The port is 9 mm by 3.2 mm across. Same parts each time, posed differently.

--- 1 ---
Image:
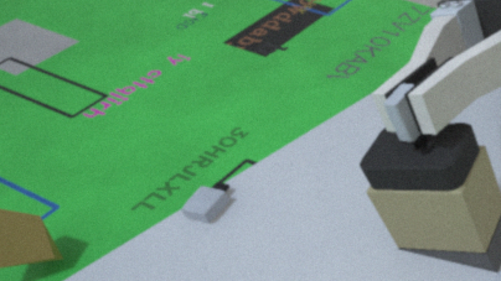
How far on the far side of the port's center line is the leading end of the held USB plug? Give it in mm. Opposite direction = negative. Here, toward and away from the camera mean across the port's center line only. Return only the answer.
4
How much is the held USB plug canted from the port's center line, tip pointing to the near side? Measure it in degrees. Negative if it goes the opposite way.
-1

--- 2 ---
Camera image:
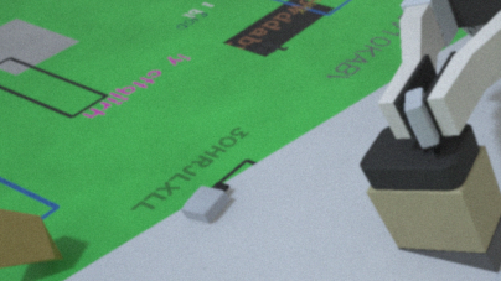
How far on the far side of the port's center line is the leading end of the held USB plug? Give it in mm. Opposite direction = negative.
-5
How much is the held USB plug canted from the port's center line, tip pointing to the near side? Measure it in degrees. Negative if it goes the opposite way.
0

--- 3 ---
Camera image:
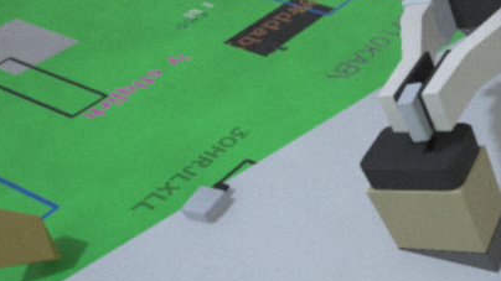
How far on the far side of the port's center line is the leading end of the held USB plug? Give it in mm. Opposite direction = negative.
1

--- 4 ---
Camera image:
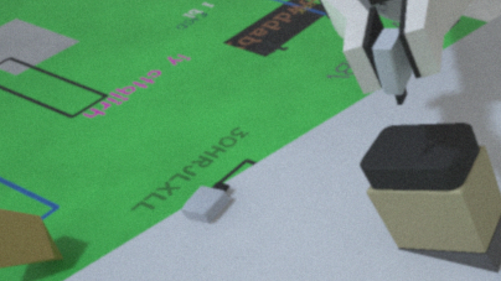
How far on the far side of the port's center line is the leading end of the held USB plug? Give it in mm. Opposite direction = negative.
-3
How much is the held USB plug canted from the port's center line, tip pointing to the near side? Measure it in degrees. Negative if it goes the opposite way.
-7
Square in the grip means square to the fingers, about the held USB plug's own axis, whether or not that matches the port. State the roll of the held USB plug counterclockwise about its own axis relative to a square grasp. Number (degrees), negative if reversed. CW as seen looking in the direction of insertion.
-16

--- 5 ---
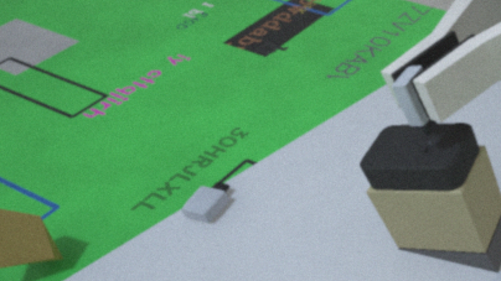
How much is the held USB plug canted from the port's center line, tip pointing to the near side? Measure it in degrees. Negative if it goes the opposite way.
2

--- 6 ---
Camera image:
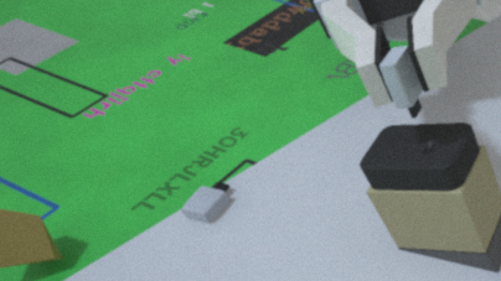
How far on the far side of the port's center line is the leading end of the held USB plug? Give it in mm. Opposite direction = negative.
2
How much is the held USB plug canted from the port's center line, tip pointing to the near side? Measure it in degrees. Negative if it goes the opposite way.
1
